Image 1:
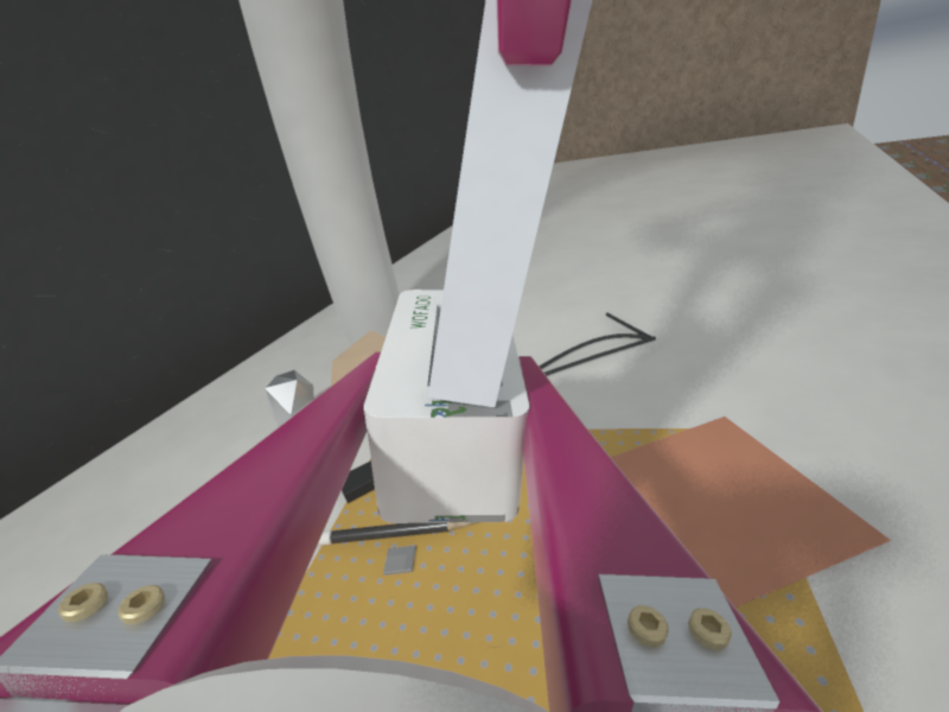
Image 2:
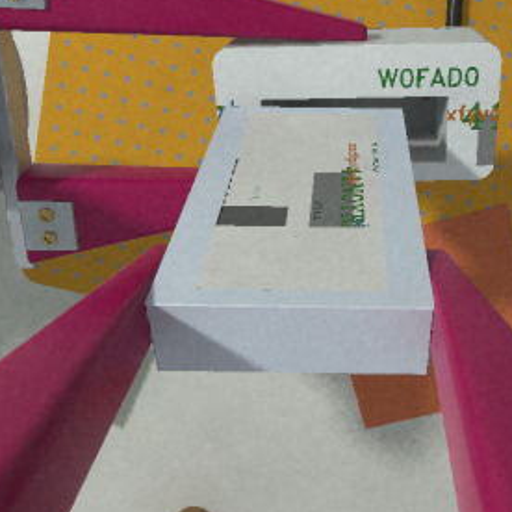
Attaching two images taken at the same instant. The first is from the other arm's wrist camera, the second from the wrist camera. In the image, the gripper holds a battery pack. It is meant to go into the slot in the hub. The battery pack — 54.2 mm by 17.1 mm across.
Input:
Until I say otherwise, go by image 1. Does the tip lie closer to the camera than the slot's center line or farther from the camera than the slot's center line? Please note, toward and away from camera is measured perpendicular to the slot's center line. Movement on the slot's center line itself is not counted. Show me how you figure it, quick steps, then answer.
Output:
Image 1: tip at (464, 352), slot at (464, 338)
Image 2: tip at (314, 133), slot at (354, 131)
Let g be the gap along the axis, d the offset away from image 1's camera, and s the offset to the right in image 1
s ≈ 0.0 mm
In image 1 it looks -4.3 mm out along the axis: 0.89 g + 0.46 d = -4.3
In image 2 it looks -12.7 mm across the axis (right is positive): 1.0 d + 0.02 s = -12.7
Solving: g = 1.7 mm, d = -12.7 mm
So: closer

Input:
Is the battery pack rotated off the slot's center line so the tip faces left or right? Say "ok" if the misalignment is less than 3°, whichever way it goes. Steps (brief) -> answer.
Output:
Tip at (464, 352)
50 mm back along its center line: (496, 180)
If it were straight, that would be at (465, 177)
The difference has a component of 30.6 px right
At about 3.98 px/mm, that's 30.6 / 3.98 = 7.7 mm
Its tail end leans asin(7.7 / 50) = 9° that way, so its tip points left
So: left

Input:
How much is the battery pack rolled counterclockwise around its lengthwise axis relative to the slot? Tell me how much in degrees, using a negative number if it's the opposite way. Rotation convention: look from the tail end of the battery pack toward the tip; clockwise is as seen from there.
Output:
-2
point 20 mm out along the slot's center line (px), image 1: (464, 281)
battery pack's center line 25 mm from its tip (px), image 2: (310, 169)
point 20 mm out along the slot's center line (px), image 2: (354, 149)
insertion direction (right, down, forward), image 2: [0.02, -0.42, 0.91]
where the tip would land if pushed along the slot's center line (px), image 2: (314, 131)
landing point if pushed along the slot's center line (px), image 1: (464, 357)
